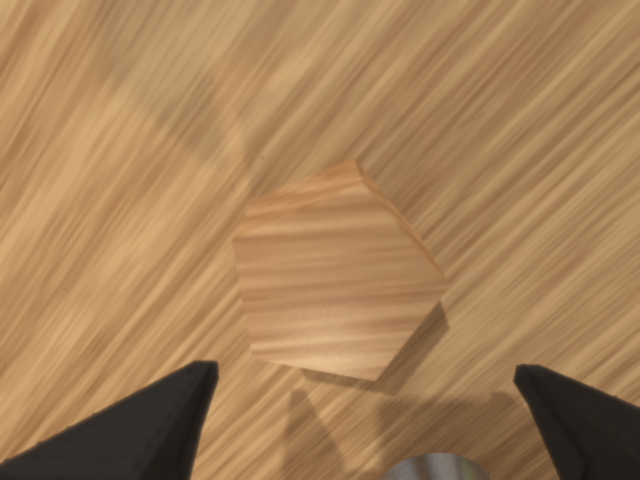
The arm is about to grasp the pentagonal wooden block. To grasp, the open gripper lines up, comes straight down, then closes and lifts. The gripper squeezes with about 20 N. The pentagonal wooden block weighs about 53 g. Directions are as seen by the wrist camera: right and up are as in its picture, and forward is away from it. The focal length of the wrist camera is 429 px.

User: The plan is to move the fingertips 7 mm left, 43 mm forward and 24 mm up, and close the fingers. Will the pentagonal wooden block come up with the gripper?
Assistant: Yes.
